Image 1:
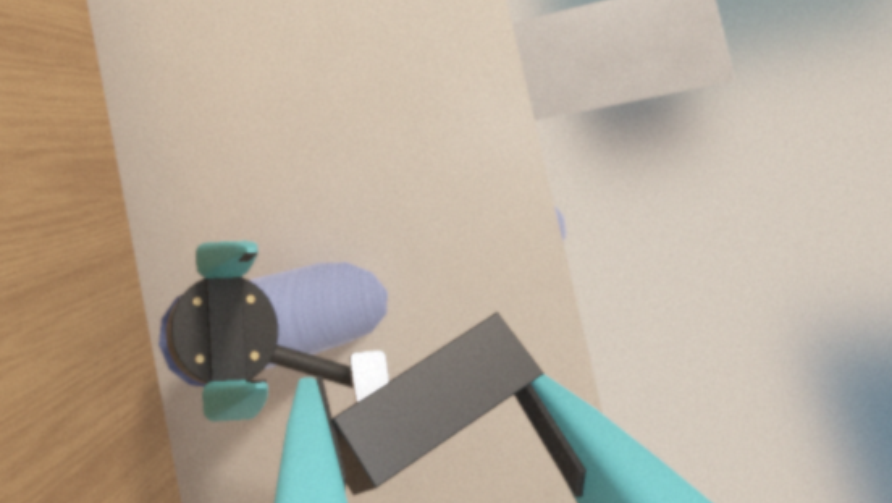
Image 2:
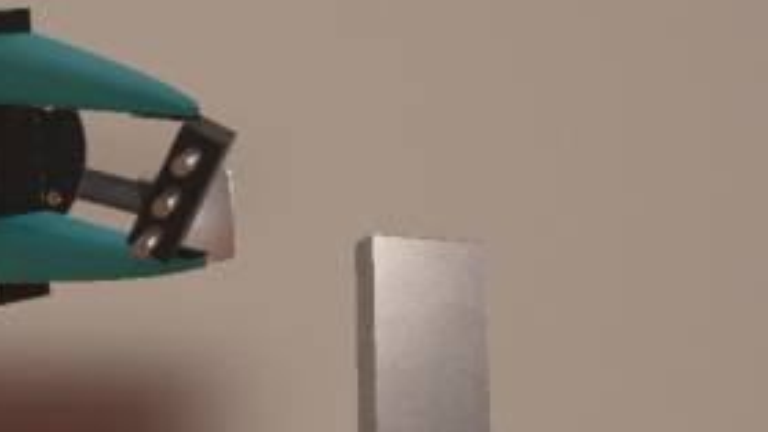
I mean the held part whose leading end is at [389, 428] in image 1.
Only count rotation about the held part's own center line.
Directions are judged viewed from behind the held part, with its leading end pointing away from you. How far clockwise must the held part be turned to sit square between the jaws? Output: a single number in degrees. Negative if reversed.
29
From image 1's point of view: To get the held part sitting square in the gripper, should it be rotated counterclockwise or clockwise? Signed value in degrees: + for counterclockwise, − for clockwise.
-29
